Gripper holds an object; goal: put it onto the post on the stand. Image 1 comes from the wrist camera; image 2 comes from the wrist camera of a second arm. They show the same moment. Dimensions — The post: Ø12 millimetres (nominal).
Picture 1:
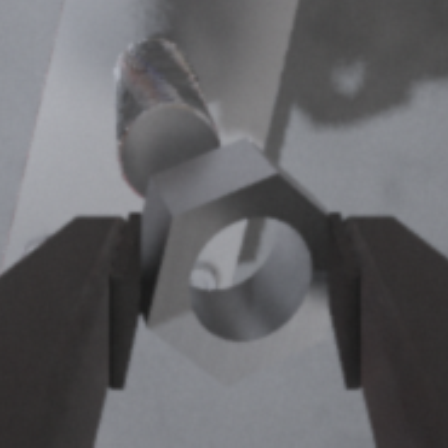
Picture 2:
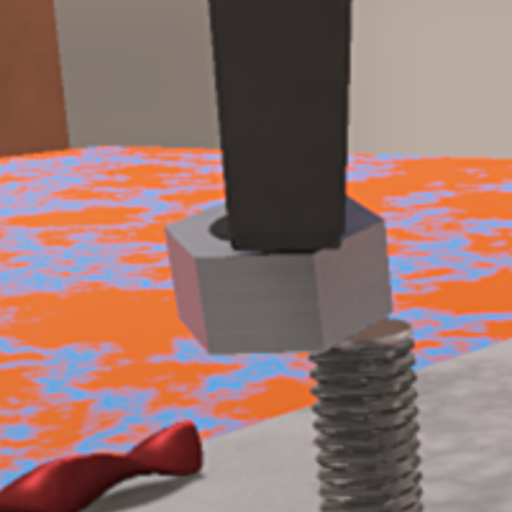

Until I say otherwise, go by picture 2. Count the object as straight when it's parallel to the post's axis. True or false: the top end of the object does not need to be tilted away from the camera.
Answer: False

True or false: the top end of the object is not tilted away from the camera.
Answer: True

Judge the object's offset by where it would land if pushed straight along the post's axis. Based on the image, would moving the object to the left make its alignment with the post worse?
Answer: Yes

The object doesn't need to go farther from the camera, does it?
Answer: Yes, it does.

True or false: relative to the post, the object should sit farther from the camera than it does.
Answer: True

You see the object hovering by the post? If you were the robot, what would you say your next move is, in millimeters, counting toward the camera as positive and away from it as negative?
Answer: -5.7 mm

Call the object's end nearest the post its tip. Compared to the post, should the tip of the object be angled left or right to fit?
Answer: Left.

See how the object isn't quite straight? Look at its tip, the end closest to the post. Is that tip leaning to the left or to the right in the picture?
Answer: Right
